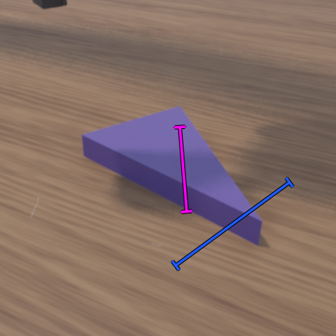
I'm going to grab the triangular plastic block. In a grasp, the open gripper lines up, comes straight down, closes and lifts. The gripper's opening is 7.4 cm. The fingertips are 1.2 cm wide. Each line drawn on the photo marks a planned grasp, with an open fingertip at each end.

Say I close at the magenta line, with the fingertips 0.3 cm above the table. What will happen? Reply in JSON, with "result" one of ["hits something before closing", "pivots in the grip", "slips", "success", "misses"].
{"result": "hits something before closing"}
